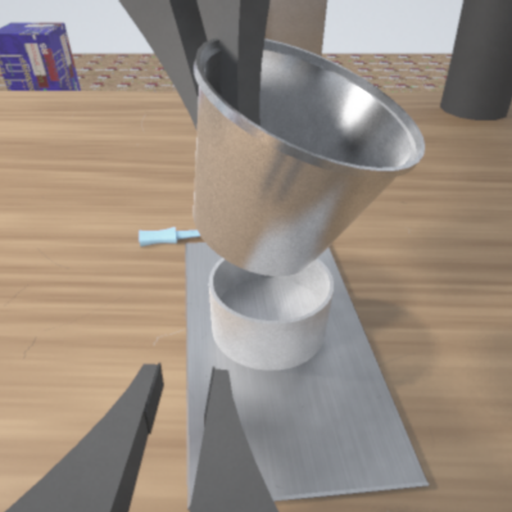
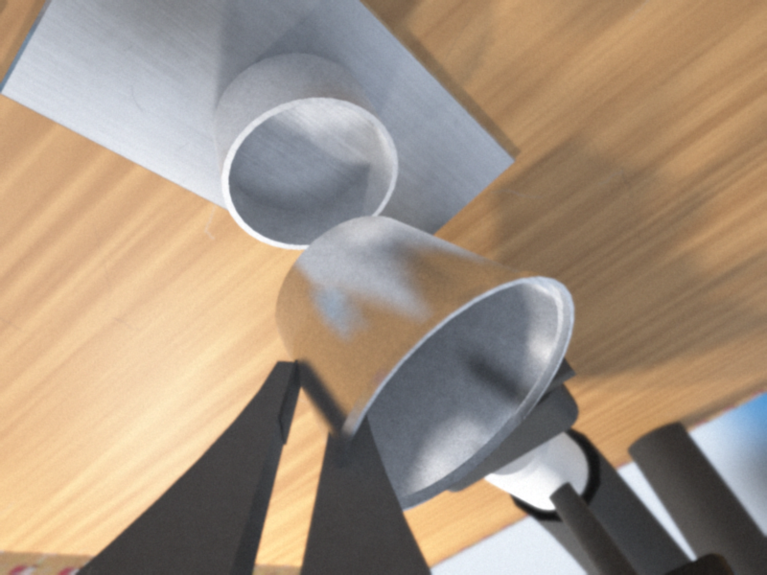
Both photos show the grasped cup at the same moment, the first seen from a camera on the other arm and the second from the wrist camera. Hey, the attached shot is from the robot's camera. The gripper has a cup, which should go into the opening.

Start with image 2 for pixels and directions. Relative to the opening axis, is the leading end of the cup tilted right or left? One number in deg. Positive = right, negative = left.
-19
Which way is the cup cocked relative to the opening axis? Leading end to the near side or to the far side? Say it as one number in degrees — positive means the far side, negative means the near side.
3
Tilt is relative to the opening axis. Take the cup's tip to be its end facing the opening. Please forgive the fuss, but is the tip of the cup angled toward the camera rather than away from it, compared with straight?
No
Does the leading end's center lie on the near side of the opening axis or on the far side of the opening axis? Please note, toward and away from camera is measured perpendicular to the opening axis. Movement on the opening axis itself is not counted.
Far side
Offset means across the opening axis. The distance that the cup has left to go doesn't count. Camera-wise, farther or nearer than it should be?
Farther
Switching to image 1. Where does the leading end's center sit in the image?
(257,227)
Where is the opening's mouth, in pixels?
(270,279)
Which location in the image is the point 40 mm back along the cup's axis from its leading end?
(309,108)
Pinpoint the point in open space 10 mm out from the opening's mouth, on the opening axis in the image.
(272,258)
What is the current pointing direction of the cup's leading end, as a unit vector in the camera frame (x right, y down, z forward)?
[-0.30, 0.62, 0.72]
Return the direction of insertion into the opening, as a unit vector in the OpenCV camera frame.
[0.01, 0.73, 0.68]
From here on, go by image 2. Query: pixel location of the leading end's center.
(351,291)
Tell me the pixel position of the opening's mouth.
(313,182)
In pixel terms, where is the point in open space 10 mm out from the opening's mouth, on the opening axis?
(322,204)
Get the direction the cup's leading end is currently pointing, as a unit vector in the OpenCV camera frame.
[-0.57, -0.53, 0.62]
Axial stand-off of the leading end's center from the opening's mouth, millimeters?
31 mm
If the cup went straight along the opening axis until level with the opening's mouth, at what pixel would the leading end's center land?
(324,216)
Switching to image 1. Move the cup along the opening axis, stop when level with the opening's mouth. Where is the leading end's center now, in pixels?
(255,298)
